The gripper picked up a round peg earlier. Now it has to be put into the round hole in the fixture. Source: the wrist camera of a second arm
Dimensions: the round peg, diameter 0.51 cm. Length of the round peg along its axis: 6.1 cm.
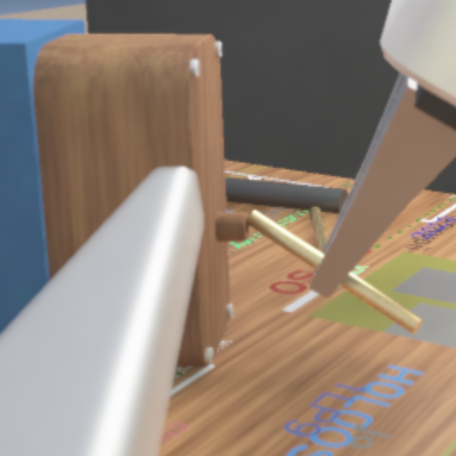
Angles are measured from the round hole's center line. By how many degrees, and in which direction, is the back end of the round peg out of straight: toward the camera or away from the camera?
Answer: 14°, toward the camera
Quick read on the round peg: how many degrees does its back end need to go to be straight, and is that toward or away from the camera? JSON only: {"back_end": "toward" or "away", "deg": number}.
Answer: {"back_end": "away", "deg": 14}
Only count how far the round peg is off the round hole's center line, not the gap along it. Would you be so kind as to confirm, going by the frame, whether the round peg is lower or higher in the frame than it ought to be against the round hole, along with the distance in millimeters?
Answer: Higher, 2.9 mm
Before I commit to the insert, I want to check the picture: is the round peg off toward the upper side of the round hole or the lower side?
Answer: It's off toward the upper side in the picture.
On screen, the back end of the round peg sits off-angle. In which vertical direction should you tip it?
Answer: Up
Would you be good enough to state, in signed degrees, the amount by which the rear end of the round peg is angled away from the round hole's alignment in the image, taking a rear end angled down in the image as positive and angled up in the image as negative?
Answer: +31°
